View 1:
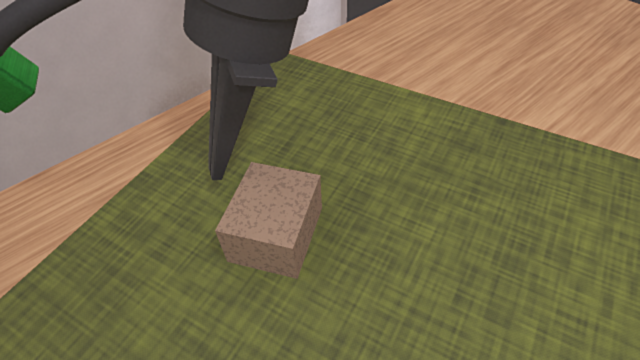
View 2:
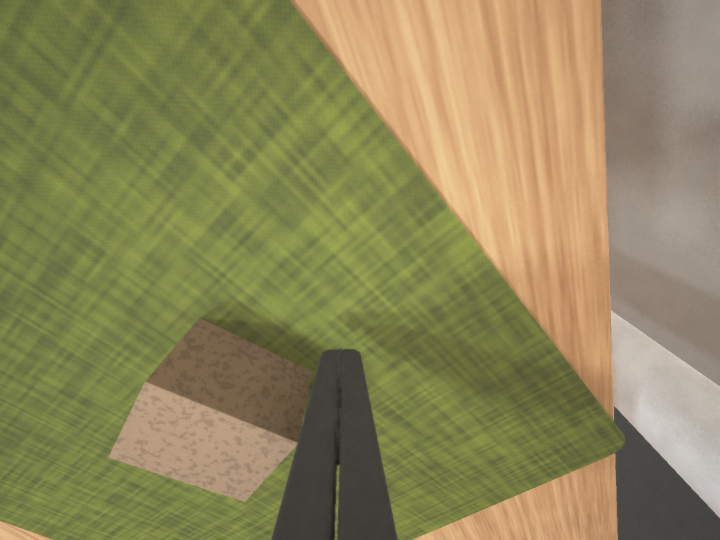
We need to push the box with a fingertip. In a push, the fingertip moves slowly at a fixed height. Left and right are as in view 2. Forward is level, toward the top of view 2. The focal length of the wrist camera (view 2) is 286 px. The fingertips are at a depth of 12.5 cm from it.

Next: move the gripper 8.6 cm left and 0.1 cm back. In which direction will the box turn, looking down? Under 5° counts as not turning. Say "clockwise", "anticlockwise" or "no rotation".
anticlockwise

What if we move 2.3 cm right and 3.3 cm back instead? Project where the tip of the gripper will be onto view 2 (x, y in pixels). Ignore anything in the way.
(390, 405)

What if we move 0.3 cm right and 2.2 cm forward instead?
(348, 309)

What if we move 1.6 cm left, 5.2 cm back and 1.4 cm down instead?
(316, 408)

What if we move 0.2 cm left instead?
(338, 352)

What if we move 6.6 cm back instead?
(344, 448)

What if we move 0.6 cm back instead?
(342, 362)
